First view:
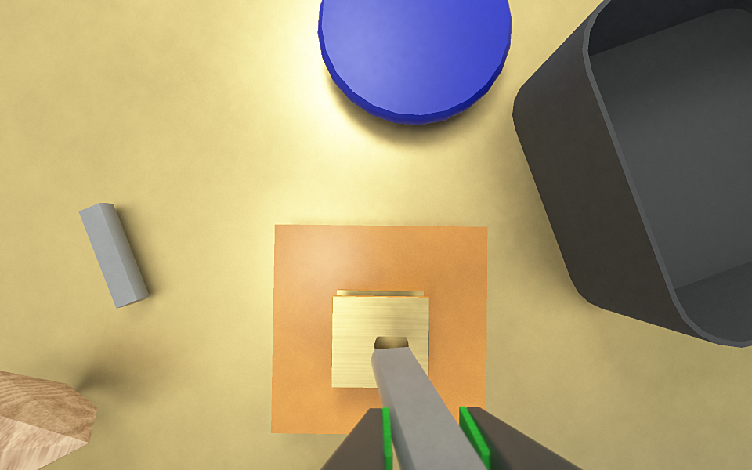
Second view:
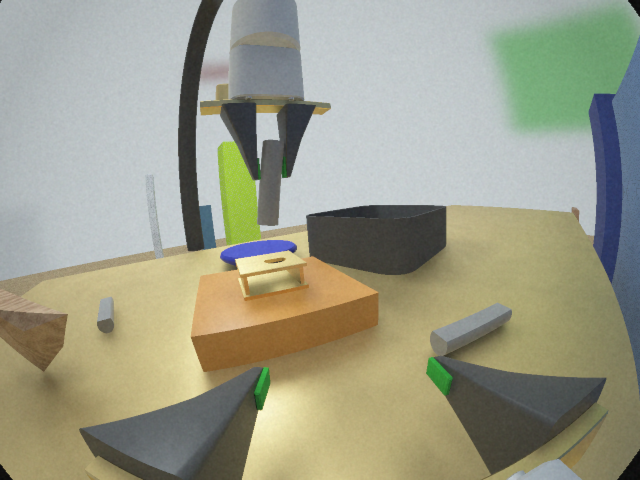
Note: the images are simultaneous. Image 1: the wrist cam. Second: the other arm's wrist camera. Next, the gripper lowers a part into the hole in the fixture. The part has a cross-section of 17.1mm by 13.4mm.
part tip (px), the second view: [267, 224]
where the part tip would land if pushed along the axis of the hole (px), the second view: [271, 258]
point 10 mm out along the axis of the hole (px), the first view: [392, 355]
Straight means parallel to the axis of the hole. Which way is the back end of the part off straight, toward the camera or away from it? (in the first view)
Away from the camera, by 3.1°.
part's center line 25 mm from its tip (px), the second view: [269, 192]
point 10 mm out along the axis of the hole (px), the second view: [273, 247]
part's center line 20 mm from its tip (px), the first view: [404, 388]
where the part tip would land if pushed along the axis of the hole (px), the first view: [388, 335]
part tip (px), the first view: [391, 360]
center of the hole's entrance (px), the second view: [274, 260]
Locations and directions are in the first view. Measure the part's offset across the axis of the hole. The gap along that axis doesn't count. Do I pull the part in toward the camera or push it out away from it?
Push it out away from the camera, 5.7 mm.
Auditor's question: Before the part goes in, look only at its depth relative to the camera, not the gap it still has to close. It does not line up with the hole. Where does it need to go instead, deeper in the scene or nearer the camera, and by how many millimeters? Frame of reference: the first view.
Deeper in the scene, 5.7 mm
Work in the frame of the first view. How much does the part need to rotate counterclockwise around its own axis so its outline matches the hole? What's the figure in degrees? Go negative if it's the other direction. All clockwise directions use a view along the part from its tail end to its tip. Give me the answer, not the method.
-1.5
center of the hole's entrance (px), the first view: [391, 346]
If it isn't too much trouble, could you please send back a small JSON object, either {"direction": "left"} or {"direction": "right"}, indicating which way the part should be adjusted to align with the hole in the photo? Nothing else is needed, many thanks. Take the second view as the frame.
{"direction": "right"}
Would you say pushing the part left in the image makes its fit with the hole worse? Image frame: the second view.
Yes
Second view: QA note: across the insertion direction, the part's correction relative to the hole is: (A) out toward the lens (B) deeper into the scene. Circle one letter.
A
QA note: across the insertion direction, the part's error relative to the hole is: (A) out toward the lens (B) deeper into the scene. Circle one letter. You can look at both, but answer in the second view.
B
